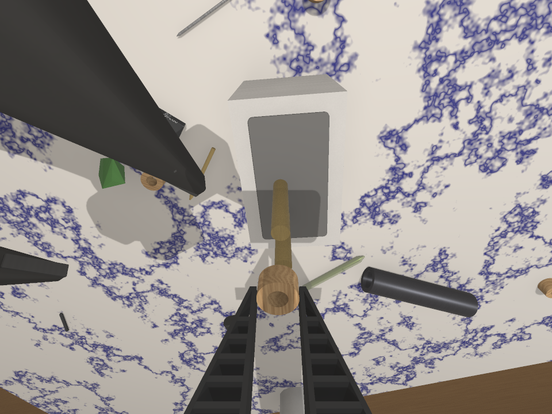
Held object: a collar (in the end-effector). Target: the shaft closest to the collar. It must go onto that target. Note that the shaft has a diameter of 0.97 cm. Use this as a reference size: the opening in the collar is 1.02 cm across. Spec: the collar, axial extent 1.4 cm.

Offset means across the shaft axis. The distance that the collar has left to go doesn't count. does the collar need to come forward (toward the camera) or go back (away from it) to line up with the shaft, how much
forward, 1 mm

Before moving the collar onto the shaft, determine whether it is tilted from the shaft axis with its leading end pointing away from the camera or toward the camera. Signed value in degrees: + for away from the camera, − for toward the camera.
5.8

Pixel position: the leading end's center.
(278, 280)

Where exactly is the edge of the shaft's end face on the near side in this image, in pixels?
(283, 259)

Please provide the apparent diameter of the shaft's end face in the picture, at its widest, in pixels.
18 px

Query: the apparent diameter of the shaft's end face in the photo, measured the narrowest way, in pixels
13 px

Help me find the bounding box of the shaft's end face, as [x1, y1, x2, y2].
[274, 259, 292, 273]

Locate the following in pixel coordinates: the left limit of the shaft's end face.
(274, 266)

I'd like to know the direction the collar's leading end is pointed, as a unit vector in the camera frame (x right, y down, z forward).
[0.02, -0.43, 0.90]

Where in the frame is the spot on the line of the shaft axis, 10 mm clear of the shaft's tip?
(283, 280)

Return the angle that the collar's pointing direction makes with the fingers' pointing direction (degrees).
10.7°

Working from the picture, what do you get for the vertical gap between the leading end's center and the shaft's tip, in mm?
9 mm

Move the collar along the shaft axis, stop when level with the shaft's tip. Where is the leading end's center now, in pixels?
(278, 268)

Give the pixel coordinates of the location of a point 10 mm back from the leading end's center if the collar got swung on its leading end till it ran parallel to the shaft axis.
(278, 295)
